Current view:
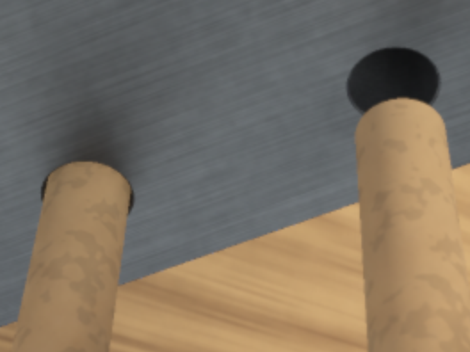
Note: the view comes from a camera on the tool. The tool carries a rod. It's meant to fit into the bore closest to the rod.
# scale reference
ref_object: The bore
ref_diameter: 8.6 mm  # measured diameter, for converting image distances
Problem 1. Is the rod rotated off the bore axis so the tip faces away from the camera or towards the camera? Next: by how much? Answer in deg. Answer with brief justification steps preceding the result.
If it were straight, the rod would be seen about 39° from end-on
It's seen about 39° from end-on
Its rear end leans 39 - 39 = 0°
So: 0°
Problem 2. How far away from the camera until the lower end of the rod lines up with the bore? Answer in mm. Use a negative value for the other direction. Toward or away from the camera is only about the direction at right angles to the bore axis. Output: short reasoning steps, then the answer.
Tip at (400,134), bore at (393,85)
Gap along the axis ≈ 8.9 mm
Pushed straight in, it lands at (393,77)
Its miss has a component of 8.8 px towards the camera
Scale that way ≈ 8.44 px/mm
Offset = 8.8 / 8.44 = 1.0 mm
So: +1.0
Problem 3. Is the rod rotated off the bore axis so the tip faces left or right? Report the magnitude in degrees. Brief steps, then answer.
Tip at (400,134)
20 mm back along its center line: (417,296)
If it were straight, that would be at (421,295)
The difference has a component of 3.8 px left
At about 12.96 px/mm, that's 3.8 / 12.96 = 0.3 mm
Its rear end leans asin(0.3 / 20) = 1° that way, so its tip points right
So: Right, 1°
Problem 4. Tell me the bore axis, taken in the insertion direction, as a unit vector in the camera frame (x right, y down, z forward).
[-0.10, -0.62, 0.78]
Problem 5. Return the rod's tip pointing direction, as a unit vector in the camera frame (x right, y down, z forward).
[-0.08, -0.62, 0.78]
